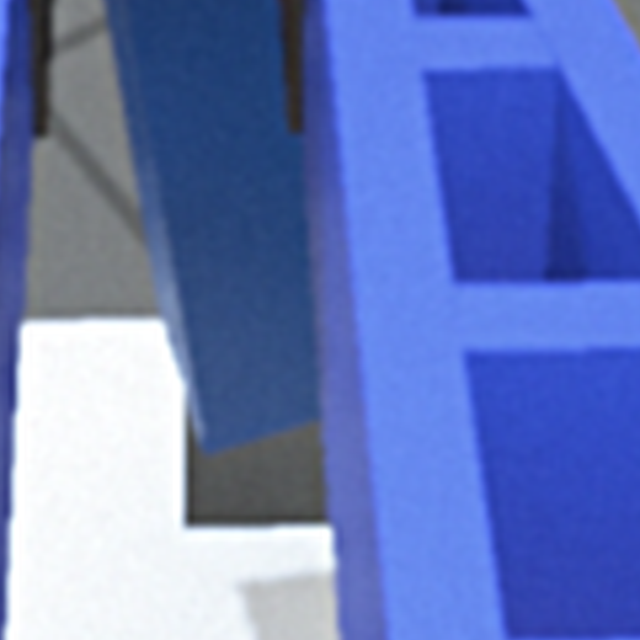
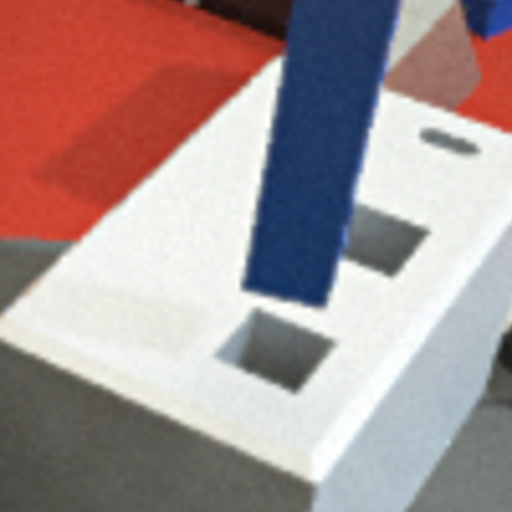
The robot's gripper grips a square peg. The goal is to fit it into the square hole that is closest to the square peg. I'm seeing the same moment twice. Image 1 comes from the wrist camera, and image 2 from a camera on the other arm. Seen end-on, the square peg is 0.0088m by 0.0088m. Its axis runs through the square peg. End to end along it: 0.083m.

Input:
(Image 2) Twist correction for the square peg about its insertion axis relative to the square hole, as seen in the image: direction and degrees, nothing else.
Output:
clockwise 16°

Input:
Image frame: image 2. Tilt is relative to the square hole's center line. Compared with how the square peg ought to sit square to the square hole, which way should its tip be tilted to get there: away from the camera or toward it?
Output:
Away from the camera

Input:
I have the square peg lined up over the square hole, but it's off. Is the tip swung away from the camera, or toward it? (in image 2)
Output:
Toward the camera.

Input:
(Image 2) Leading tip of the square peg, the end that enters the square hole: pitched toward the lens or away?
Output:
Toward the lens
